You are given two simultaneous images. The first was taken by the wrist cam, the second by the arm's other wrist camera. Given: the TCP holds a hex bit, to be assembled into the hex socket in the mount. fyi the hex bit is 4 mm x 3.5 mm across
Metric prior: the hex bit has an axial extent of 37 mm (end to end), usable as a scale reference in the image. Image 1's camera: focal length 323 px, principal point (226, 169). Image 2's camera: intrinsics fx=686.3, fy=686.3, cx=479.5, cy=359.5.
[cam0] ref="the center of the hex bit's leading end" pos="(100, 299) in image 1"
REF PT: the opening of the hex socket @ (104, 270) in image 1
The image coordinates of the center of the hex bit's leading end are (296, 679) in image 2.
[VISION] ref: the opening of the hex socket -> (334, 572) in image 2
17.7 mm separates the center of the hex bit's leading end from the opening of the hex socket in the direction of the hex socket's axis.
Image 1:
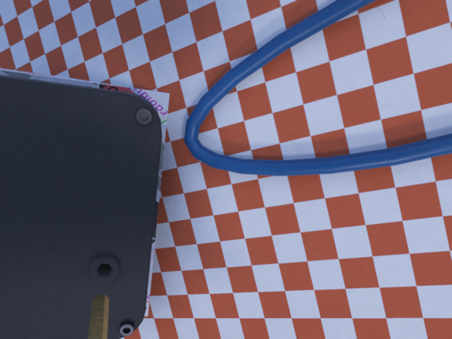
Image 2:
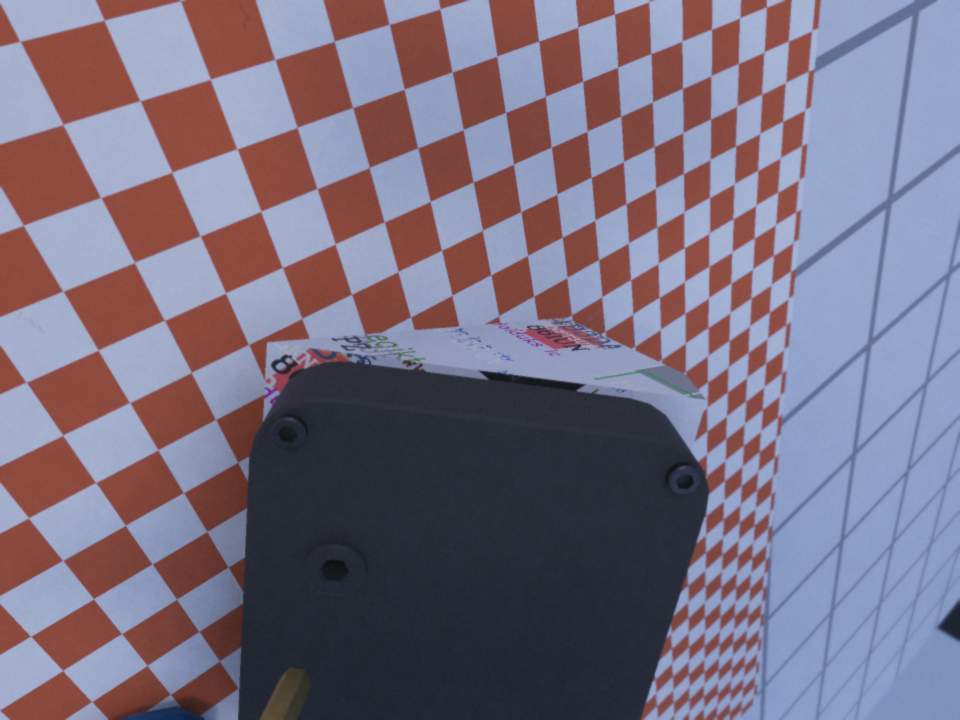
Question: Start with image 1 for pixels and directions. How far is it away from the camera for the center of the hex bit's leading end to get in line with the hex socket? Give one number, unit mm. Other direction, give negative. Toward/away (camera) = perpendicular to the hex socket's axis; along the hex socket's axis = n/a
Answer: 3

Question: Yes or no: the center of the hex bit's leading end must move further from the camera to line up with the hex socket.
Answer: yes

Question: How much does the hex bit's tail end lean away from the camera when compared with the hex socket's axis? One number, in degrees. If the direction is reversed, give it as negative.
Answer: 7

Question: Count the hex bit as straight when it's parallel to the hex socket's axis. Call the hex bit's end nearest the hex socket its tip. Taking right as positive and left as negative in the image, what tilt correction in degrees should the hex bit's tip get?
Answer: 8°

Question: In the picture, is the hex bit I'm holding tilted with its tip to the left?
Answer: Yes

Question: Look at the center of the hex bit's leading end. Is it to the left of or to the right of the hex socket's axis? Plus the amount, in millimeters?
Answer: right, 1 mm

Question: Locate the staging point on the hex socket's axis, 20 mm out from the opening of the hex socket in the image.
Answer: (91, 314)

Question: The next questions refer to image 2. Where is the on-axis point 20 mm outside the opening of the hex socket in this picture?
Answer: (307, 679)

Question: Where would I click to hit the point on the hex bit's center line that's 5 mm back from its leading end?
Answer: (283, 707)

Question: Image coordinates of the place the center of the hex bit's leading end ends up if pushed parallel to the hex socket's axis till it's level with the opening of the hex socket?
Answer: (321, 585)

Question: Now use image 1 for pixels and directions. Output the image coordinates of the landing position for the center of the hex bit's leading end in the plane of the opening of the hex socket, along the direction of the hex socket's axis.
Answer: (110, 262)
